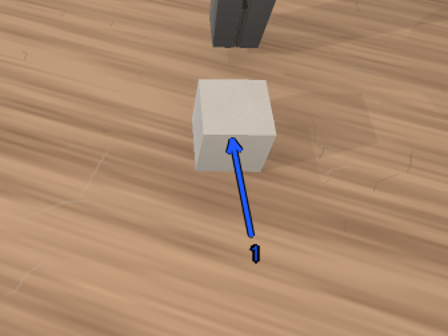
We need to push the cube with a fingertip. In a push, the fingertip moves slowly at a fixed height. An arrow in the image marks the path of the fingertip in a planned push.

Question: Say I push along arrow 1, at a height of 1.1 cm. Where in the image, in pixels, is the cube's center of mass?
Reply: [230, 126]

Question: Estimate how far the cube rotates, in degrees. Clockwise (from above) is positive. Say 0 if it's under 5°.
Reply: 0
